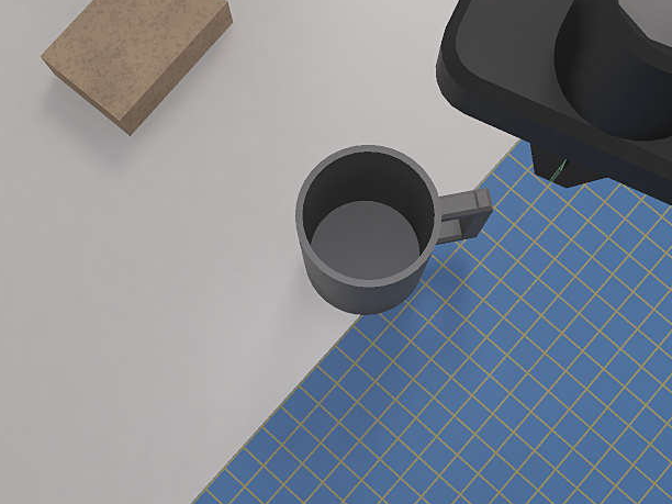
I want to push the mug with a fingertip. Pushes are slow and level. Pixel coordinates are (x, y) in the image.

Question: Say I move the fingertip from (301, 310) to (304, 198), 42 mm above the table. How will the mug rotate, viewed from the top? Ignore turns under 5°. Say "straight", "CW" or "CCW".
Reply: CW
